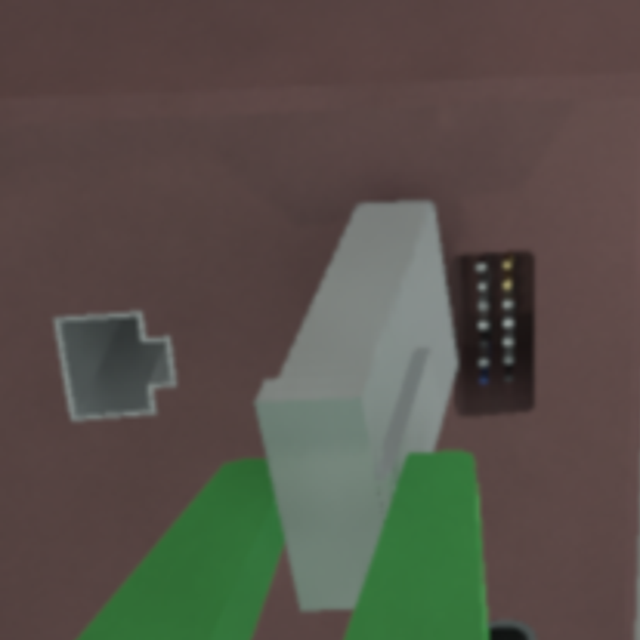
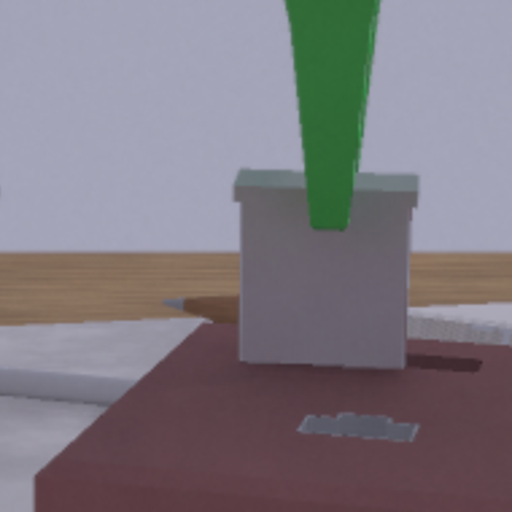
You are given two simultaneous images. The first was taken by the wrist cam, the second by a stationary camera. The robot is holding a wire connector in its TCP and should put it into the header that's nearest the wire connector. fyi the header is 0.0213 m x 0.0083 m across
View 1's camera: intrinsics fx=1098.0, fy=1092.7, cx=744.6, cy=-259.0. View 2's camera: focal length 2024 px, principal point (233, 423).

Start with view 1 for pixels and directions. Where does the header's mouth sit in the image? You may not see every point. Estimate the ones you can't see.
(494, 336)

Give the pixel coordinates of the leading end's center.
(408, 286)

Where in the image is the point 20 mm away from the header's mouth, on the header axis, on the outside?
(479, 526)

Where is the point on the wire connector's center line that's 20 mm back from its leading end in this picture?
(340, 477)

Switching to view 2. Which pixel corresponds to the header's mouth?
(397, 359)

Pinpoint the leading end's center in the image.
(323, 356)

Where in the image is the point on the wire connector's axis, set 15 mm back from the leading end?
(325, 240)

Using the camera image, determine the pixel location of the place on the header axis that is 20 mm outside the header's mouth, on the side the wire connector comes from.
(406, 203)

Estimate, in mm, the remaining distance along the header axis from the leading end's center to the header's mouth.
1.4 mm

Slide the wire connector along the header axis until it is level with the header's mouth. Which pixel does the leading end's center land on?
(322, 367)

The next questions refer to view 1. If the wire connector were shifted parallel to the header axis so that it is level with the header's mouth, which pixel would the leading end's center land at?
(410, 276)

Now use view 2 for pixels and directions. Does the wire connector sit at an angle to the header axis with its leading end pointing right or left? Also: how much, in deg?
Right, 1.3°

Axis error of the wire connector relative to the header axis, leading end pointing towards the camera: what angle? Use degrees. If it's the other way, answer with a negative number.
-7.5

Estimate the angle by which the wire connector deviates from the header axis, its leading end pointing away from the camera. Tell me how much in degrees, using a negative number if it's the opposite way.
7.5

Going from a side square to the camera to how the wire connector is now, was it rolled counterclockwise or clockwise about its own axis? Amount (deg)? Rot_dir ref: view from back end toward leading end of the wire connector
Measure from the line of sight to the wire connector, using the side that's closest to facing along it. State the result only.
Clockwise, 3.2°

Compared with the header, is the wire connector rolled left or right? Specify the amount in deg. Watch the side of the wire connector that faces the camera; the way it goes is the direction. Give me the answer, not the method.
Right, 5.3°

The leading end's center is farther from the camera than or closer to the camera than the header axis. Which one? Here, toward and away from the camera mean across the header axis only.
Closer

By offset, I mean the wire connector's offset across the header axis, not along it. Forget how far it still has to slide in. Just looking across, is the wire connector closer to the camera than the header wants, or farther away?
closer

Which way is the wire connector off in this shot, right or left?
It's off to the left.

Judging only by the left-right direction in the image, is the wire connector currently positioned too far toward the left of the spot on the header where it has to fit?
Yes

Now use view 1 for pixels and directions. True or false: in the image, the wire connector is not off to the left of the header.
False

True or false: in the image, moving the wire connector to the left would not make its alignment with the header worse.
False
